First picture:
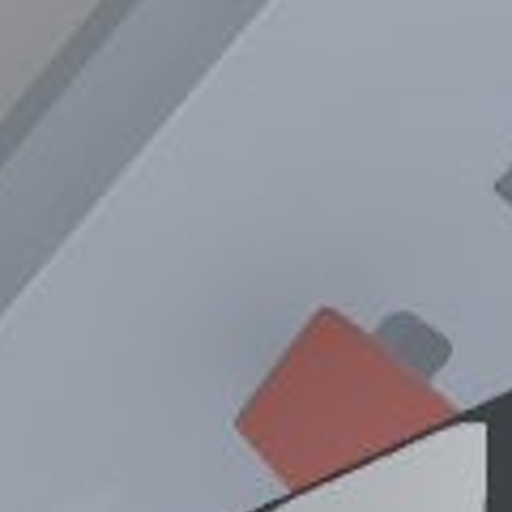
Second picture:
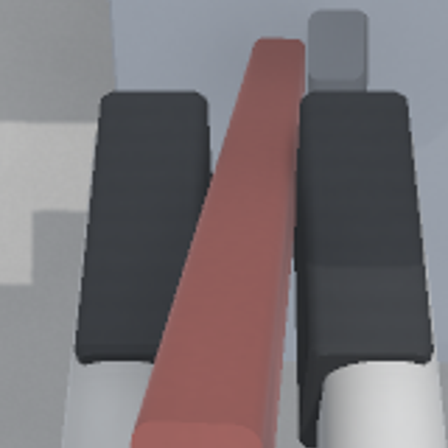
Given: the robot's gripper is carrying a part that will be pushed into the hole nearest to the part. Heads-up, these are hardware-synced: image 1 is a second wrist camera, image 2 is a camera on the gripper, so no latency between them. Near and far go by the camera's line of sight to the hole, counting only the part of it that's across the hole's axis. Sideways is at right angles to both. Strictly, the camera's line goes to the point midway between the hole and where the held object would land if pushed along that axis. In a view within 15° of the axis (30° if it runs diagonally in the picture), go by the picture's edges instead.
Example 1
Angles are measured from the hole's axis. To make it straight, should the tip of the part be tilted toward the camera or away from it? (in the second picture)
The tip should be tilted 10° toward the camera.
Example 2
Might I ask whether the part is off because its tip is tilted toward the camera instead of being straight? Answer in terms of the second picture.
No
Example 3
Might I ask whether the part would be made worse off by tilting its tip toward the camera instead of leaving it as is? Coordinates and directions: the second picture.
No
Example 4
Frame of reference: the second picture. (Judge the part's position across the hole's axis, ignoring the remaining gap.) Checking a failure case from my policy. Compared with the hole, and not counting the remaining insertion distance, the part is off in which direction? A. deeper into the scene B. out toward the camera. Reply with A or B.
A
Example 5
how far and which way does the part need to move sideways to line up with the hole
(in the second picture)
6.6 mm right
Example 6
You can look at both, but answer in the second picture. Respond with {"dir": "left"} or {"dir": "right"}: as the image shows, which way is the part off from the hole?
{"dir": "left"}
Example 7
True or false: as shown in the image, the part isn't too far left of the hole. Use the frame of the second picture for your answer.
False
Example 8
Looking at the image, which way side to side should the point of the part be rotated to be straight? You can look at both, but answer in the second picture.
Left
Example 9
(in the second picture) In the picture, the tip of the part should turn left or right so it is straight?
left
